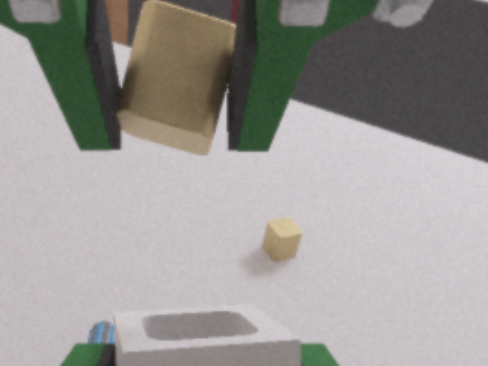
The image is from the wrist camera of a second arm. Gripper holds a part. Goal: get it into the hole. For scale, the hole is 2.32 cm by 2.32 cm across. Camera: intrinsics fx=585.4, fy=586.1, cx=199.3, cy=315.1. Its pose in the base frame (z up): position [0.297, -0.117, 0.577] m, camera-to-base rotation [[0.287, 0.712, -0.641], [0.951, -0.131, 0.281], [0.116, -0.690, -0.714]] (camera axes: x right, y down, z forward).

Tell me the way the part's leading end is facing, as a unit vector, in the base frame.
[0.57, -0.36, -0.74]
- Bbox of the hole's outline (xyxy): [138, 310, 265, 342]
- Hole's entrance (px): (197, 324)
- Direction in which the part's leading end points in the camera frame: [-0.27, 0.96, 0.06]
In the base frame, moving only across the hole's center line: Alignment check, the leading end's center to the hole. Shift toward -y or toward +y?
+y
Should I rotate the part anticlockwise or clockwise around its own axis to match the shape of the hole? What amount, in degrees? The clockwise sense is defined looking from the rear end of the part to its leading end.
Anticlockwise, 10°
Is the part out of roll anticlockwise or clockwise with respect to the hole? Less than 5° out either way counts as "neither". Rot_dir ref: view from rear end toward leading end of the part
Clockwise
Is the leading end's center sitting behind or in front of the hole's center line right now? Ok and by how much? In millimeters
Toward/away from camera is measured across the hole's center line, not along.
Behind, 11 mm
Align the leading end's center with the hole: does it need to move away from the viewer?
No
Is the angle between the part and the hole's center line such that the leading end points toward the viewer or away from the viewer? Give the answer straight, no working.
Toward
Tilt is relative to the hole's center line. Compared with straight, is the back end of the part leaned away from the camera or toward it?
Away from the camera
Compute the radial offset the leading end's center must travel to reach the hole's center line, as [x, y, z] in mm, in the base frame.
[10.5, 2.8, 6.8]
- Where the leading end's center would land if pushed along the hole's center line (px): (169, 313)
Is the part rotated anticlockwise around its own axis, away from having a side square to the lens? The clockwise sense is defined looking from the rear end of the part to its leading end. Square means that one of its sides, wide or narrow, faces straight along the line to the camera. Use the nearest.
No
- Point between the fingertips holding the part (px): (174, 123)
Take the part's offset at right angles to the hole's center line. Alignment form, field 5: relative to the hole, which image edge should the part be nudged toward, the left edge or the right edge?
Right edge
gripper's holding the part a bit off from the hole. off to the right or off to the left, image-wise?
to the left
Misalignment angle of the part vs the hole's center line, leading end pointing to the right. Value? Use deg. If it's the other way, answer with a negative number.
-17
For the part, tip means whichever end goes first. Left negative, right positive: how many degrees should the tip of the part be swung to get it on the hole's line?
17°
